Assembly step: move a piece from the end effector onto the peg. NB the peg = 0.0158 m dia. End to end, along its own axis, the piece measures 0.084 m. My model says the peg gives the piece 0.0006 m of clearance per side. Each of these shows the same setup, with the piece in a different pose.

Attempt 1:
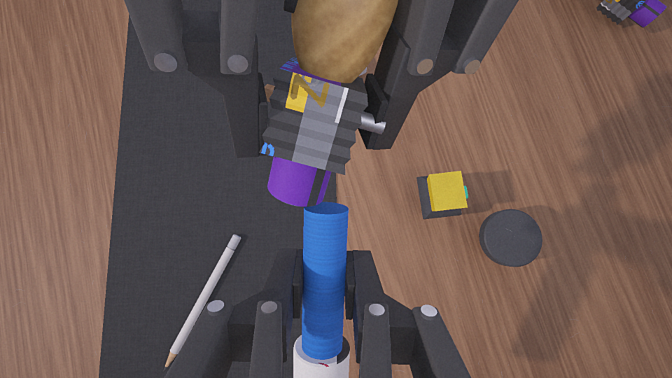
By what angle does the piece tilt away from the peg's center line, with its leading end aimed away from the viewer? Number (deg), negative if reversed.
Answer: 16

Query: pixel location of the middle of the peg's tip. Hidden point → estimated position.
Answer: (326, 207)

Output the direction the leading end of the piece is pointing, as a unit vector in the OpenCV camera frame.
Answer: [-0.27, 0.85, 0.45]

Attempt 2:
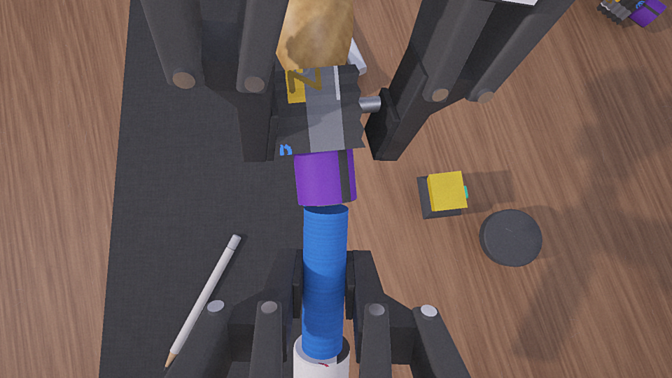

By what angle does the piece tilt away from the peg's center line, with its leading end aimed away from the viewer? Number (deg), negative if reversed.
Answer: -6

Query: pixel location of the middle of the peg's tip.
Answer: (326, 207)

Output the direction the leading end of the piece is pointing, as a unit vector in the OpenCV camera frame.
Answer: [0.09, 0.99, 0.11]

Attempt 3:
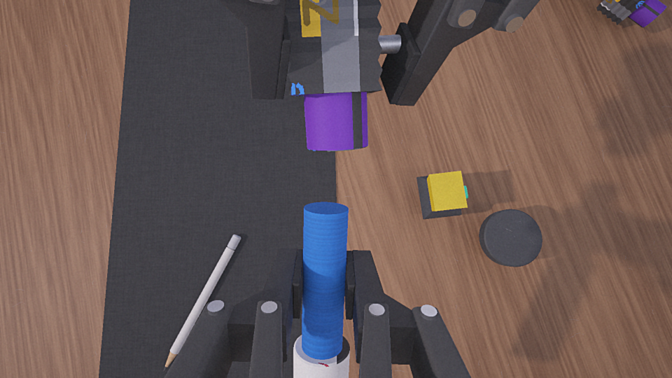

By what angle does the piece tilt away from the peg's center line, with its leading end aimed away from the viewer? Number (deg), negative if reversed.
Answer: 1

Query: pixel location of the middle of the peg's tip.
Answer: (326, 207)

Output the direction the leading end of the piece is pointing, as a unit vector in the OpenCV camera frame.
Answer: [0.05, 0.97, 0.24]

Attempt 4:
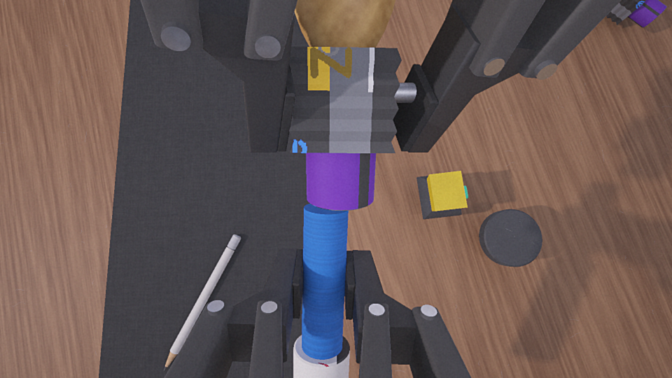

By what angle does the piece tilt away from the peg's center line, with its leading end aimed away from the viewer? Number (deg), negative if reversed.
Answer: 6

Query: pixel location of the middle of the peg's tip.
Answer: (326, 207)

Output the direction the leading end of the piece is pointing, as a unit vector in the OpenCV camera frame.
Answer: [-0.01, 0.95, 0.32]

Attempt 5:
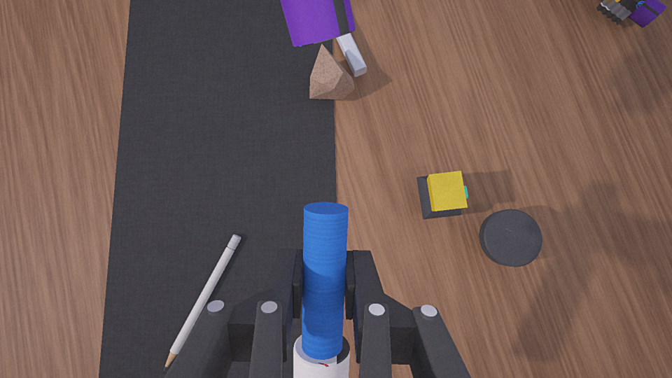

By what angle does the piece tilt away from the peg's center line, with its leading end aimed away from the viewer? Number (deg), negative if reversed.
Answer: 16

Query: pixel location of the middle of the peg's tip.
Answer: (326, 207)

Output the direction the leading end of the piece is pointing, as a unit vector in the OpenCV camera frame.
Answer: [0.24, 0.85, 0.48]

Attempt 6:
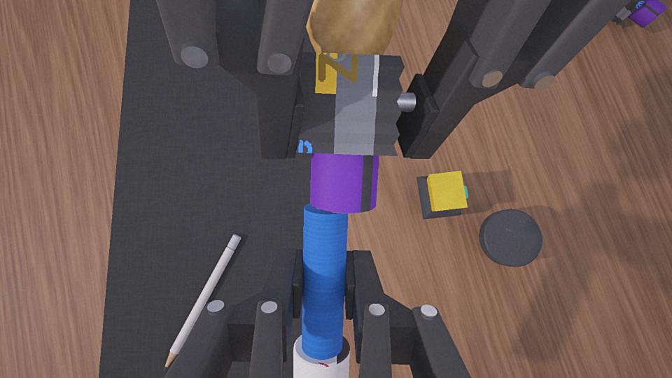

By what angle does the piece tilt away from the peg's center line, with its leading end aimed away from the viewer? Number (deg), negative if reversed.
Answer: 0

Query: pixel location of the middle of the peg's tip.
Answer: (326, 207)

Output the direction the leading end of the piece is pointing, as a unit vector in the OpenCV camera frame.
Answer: [-0.04, 0.97, 0.22]

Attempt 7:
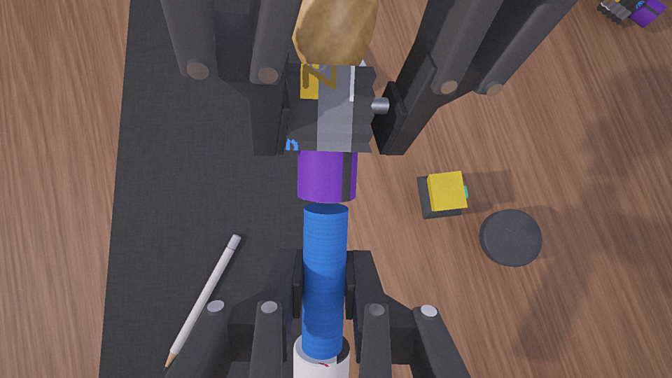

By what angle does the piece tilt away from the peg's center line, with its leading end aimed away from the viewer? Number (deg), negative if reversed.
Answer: 0

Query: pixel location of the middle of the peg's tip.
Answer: (326, 207)

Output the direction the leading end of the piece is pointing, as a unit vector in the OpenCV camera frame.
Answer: [-0.04, 0.97, 0.22]

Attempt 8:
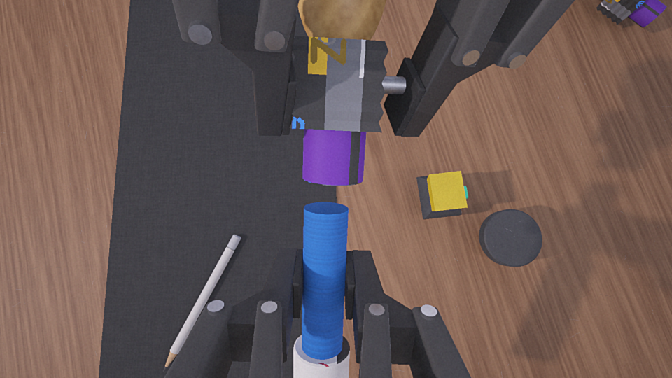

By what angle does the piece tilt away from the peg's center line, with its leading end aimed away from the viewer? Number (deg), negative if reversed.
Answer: 1

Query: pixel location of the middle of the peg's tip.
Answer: (326, 207)

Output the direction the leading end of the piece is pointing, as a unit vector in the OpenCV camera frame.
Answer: [-0.05, 0.97, 0.23]
